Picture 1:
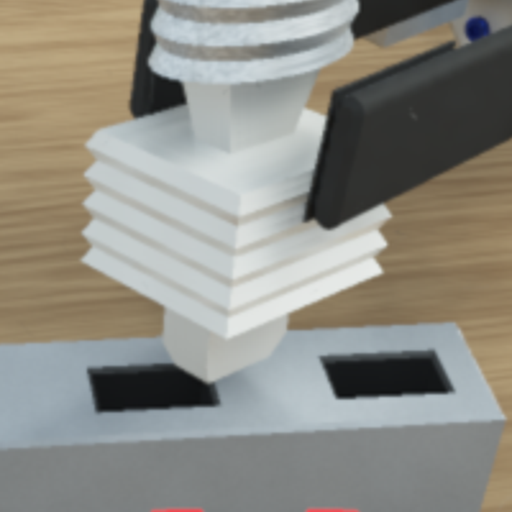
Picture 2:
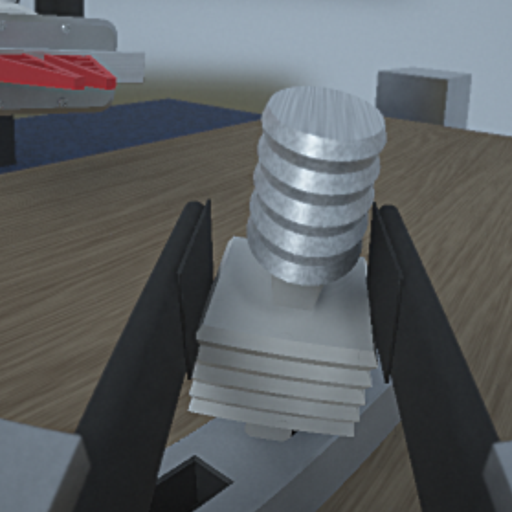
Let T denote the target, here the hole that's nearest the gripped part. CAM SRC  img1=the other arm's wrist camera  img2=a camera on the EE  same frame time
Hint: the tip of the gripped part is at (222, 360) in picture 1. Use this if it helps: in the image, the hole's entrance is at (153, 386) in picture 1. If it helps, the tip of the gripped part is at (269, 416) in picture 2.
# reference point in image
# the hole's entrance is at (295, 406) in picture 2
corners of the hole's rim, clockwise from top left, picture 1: (92, 370), (204, 364), (215, 403), (100, 409)
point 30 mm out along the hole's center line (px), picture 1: (165, 228)
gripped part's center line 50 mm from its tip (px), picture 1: (253, 56)
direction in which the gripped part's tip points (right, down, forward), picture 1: [-0.05, 0.83, 0.55]
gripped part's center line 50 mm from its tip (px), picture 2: (304, 233)
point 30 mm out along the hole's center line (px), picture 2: (304, 307)
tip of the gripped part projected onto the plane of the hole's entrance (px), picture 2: (268, 429)
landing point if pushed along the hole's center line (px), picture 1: (220, 381)
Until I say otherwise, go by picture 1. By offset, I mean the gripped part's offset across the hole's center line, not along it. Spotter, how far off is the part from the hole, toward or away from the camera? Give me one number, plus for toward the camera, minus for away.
-3 mm
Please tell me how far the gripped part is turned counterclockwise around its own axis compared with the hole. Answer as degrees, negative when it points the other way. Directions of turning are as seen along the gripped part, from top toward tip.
34
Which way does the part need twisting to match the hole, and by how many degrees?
Clockwise, 34°
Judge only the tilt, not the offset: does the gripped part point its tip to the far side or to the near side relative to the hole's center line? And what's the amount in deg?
near side, 8°
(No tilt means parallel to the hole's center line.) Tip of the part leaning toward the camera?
Yes
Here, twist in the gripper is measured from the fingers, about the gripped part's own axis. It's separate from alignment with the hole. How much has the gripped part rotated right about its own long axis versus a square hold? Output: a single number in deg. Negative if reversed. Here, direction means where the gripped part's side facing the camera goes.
-3
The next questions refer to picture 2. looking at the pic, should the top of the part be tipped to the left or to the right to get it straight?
left
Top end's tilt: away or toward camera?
toward
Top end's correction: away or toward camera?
away
